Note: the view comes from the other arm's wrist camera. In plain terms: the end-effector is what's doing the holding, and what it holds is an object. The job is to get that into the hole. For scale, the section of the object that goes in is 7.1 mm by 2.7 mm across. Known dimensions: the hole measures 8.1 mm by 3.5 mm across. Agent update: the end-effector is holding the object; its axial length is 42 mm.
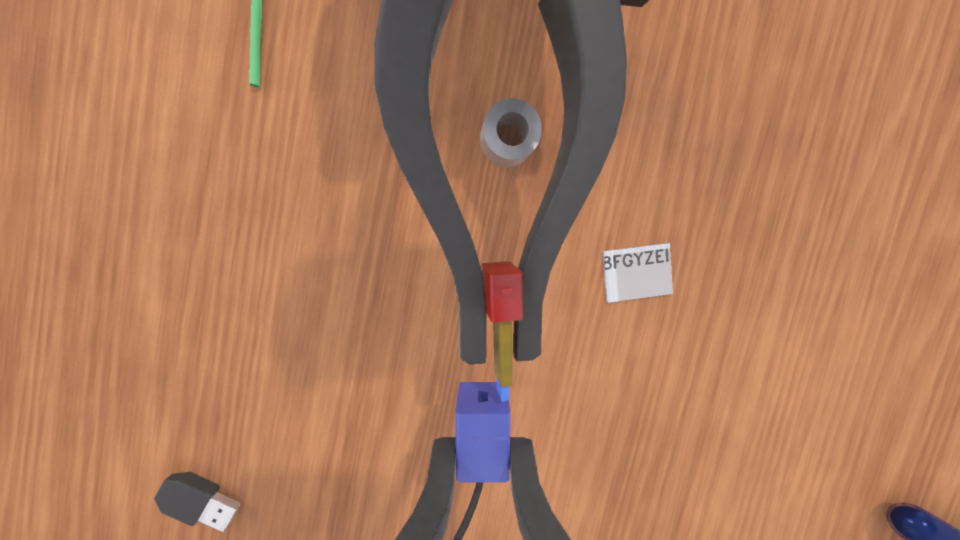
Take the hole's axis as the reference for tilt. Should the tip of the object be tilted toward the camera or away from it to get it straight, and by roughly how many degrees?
Toward the camera, 6°
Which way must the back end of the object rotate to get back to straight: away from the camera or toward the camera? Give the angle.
Away from the camera, 6°
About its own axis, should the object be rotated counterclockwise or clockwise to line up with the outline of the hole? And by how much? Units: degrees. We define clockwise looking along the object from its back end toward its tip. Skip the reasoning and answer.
clockwise, 9 deg
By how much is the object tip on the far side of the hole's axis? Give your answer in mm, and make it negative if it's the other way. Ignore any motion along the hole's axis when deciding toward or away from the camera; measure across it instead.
-3.6
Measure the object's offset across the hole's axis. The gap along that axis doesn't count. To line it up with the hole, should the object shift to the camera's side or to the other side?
the other side
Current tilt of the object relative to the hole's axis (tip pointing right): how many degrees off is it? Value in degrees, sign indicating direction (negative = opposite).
+2
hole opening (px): (482, 396)
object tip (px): (503, 395)
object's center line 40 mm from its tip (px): (501, 275)
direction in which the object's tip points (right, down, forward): [0.03, 0.96, 0.26]
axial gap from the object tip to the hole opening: 2.3 mm
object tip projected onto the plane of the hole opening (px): (503, 402)
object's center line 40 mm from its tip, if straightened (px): (504, 272)
